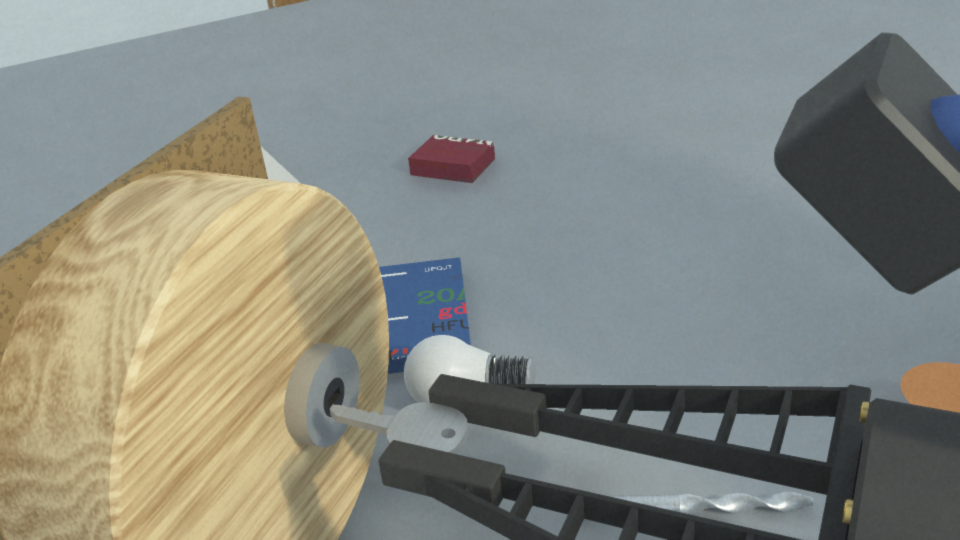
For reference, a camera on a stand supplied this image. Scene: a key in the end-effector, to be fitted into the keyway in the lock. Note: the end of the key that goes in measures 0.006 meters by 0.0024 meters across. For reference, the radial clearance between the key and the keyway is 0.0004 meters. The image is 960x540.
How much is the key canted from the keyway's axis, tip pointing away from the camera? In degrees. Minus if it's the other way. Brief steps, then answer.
If it were straight, the key would be seen about 61° from end-on
It's seen about 66° from end-on
Its rear end leans 66 - 61 = 5° away from the camera, so its tip points toward the camera
Final answer: -5

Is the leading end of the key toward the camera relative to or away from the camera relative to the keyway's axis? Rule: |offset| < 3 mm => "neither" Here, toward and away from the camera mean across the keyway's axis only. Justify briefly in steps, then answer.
Tip at (331, 409), keyway at (334, 397)
Gap along the axis ≈ 6.9 mm
Pushed straight in, it lands at (311, 405)
Its miss has a component of 20.6 px toward the camera
Scale that way ≈ 1.69 px/mm
Offset = 20.6 / 1.69 = 12.2 mm
Final answer: toward

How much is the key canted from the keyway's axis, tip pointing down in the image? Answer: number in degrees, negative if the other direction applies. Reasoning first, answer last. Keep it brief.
Tip at (331, 409)
30 mm back along its center line: (428, 433)
If it were straight, that would be at (425, 430)
The difference has a component of 1.9 px down in the image
At about 3.68 px/mm, that's 1.9 / 3.68 = 0.5 mm
Its rear end leans asin(0.5 / 30) = 1° that way, so its tip points up in the image
Final answer: -1

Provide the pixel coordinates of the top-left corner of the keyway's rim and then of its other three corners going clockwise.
(338, 386), (340, 394), (329, 408), (327, 399)

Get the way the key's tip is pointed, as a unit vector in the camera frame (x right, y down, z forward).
[-0.94, -0.18, 0.30]

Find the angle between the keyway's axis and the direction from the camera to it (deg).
61 deg

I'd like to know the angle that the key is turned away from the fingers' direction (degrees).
5 deg

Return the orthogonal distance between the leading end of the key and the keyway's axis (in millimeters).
12.8 mm
